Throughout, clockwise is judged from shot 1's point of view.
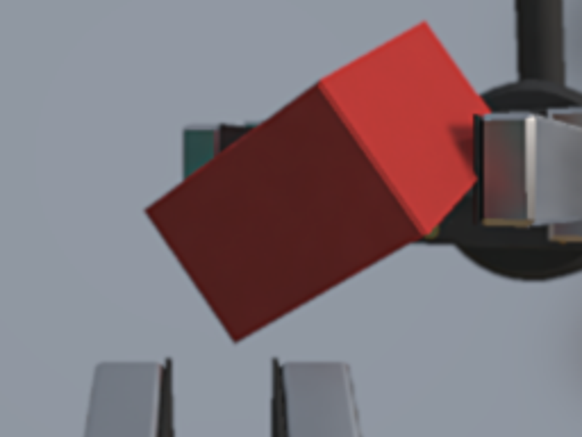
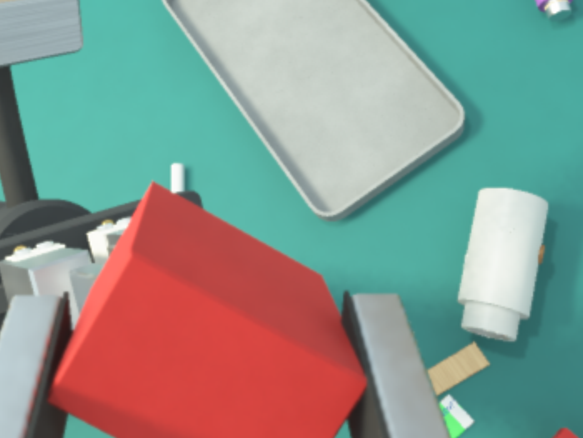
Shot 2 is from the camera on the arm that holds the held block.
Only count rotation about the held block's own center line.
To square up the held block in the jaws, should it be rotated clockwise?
yes
